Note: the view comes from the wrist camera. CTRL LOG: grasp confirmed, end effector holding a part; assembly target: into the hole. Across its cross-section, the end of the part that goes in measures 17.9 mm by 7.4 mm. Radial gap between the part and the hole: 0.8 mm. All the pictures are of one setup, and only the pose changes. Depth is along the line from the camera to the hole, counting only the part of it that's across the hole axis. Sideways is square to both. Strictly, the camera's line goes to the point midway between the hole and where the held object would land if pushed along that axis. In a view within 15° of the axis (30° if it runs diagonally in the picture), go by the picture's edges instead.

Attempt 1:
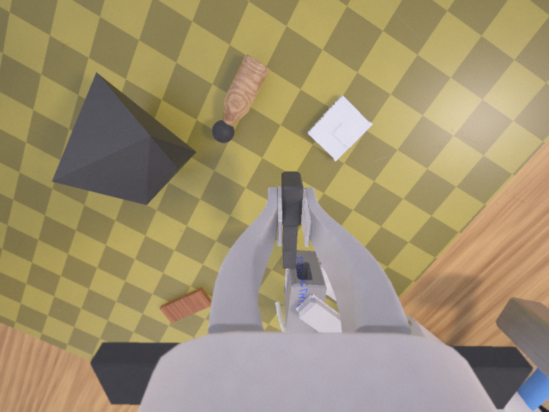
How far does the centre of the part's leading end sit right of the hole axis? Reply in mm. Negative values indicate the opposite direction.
-9.6
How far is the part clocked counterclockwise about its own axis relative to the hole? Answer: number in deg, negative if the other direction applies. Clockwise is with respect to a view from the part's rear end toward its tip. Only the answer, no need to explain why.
0
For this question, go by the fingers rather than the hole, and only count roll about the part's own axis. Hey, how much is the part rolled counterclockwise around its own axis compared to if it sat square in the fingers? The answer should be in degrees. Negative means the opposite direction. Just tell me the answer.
0
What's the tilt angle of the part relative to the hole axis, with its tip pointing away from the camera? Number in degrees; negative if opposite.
9
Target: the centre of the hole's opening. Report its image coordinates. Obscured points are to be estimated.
(303, 270)
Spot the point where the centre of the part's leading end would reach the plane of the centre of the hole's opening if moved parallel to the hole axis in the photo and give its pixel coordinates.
(287, 268)

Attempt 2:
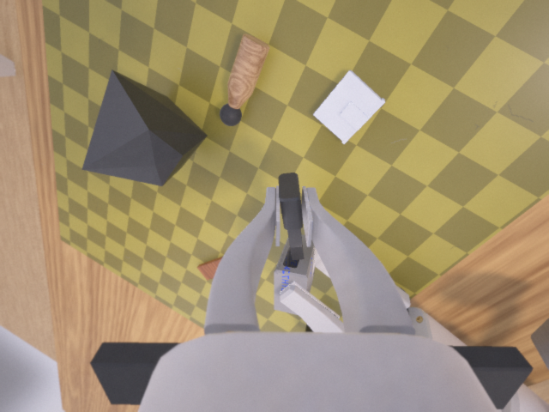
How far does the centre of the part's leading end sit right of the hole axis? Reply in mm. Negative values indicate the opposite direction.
2.3
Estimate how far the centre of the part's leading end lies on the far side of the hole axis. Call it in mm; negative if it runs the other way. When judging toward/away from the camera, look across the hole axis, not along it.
4.1
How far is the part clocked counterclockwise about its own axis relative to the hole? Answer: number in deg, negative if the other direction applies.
15
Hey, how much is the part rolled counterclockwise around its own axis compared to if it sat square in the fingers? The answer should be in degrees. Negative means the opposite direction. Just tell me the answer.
1
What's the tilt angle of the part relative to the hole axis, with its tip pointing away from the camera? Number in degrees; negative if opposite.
14
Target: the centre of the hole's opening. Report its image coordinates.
(293, 256)
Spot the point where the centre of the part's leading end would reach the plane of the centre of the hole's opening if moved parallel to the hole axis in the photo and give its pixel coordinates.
(296, 252)

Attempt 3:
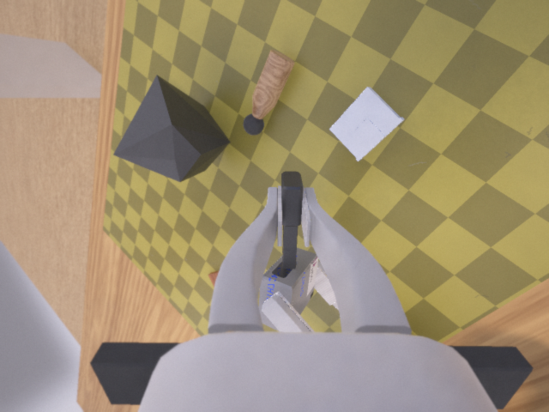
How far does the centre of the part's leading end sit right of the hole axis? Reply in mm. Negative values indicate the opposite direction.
1.6
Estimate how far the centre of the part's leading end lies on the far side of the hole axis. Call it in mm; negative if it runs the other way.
3.2
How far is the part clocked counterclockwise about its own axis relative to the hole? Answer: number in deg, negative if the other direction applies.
28
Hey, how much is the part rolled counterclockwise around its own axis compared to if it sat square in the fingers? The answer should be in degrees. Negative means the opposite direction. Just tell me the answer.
0
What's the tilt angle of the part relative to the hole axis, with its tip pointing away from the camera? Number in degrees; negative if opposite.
6
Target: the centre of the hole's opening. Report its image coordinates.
(285, 267)
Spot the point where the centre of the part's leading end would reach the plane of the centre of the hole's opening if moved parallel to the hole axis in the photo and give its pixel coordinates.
(288, 264)

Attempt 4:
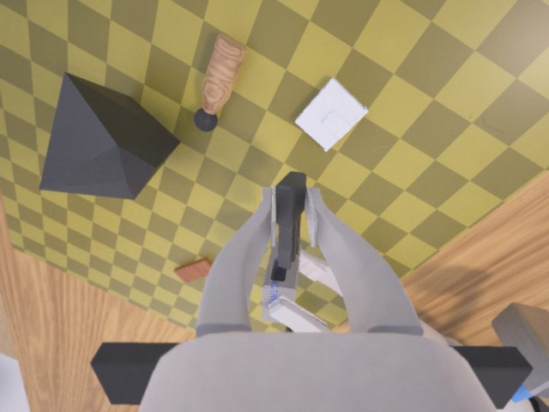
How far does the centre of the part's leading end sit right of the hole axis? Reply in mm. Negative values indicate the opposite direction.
5.2
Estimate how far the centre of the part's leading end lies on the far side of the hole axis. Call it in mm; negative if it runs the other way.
-0.8
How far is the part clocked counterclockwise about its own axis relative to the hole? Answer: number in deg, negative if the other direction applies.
-14
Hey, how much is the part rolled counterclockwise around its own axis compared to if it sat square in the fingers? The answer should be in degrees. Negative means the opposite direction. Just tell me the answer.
-22
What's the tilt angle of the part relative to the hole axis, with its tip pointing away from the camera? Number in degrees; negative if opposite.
-6
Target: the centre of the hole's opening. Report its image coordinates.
(279, 268)
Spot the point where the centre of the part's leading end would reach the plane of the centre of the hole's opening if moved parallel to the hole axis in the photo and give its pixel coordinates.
(287, 270)

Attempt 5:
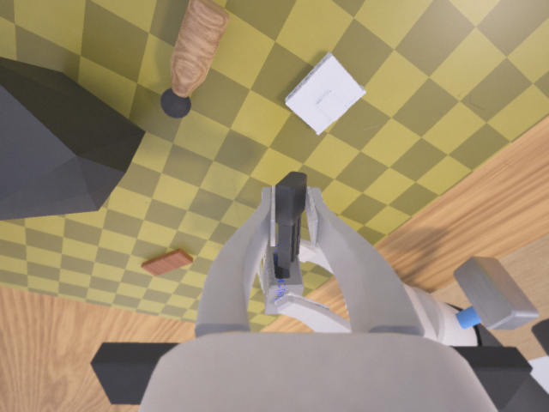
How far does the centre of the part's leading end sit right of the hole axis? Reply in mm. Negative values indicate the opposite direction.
3.8
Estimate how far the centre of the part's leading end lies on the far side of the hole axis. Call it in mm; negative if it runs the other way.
2.7
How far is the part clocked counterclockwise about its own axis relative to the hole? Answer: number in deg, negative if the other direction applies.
-30
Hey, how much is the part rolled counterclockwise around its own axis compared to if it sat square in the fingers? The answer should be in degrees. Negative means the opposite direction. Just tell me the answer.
-24
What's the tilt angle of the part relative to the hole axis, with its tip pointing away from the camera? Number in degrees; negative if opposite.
-14
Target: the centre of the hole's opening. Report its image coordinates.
(281, 264)
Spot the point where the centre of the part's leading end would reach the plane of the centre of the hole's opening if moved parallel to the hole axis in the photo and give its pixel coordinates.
(288, 262)

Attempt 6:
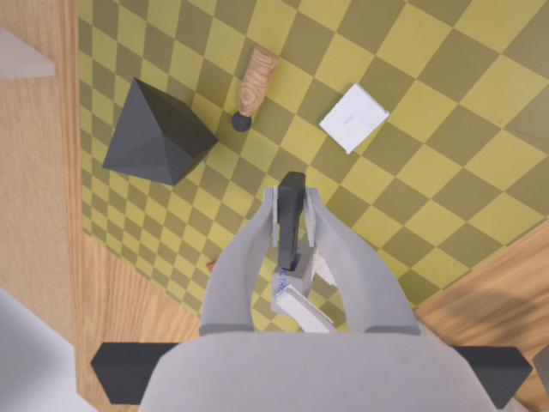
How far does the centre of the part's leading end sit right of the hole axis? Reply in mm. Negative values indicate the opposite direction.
-2.6
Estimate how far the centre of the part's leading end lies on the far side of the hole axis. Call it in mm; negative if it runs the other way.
-9.0
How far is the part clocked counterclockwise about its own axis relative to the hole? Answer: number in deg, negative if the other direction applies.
3
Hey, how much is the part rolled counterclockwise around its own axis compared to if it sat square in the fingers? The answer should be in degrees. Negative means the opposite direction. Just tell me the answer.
-17
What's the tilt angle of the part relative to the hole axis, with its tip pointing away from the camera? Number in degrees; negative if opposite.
1
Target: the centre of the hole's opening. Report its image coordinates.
(291, 260)
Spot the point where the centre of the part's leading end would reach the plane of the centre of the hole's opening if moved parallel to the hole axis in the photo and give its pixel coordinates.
(287, 270)

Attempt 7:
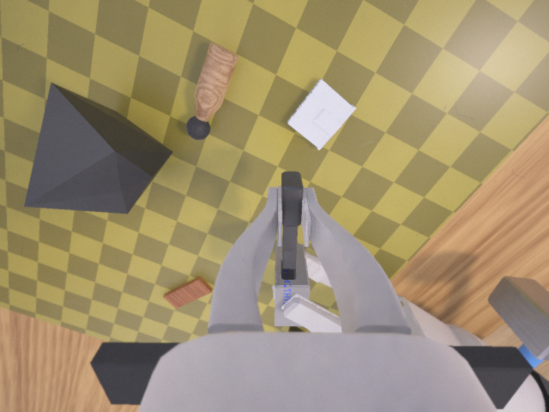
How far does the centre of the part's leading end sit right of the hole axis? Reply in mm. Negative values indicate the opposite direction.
0.0
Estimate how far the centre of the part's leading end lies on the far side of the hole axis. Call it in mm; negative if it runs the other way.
0.0
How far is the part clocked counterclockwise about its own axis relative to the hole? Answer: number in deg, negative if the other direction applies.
0
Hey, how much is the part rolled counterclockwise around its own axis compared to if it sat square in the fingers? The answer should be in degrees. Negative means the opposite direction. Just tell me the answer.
0
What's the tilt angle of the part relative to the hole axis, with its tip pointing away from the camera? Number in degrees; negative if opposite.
0
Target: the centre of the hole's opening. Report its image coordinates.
(288, 268)
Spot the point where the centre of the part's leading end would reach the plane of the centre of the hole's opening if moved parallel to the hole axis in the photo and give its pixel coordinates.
(288, 268)

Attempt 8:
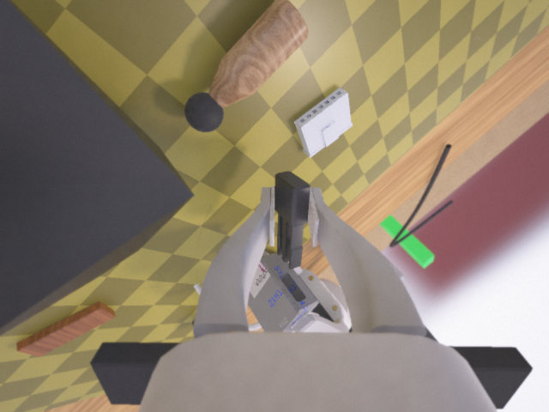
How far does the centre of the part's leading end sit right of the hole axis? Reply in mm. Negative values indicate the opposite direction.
-11.1
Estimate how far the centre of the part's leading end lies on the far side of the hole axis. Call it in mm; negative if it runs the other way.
5.2
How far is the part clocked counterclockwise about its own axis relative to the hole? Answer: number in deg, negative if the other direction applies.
-13
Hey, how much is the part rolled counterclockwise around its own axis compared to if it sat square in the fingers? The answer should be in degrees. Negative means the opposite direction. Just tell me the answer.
27
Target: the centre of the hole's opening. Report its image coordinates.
(292, 286)
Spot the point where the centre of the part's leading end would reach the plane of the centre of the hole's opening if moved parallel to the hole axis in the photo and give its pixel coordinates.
(281, 270)
